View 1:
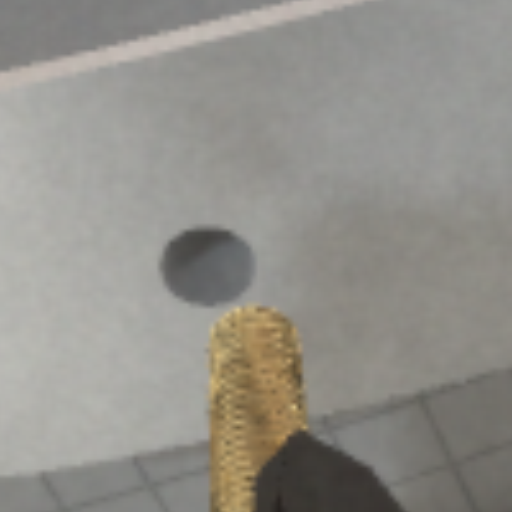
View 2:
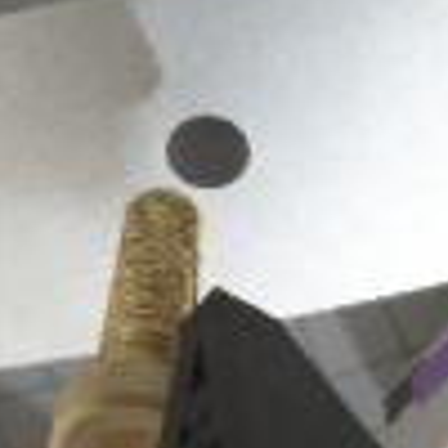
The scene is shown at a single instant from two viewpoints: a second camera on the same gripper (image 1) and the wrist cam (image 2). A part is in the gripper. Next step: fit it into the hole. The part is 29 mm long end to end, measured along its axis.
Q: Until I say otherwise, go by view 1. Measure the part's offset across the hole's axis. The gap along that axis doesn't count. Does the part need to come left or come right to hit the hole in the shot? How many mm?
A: Left, 3 mm
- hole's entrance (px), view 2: (207, 152)
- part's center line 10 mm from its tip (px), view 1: (259, 436)
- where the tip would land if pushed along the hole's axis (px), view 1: (249, 256)
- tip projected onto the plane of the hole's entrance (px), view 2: (171, 161)
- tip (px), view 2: (163, 220)
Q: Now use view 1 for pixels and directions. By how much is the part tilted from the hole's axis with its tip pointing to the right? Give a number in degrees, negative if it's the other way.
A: 0
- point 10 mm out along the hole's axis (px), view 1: (208, 350)
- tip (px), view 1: (253, 339)
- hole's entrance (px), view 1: (207, 267)
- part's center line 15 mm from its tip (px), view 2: (149, 330)
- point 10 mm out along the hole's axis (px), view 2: (203, 211)
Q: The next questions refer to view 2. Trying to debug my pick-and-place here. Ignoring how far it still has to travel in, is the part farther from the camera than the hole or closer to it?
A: Farther
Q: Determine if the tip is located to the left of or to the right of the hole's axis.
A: left
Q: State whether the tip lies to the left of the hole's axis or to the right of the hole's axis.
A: left
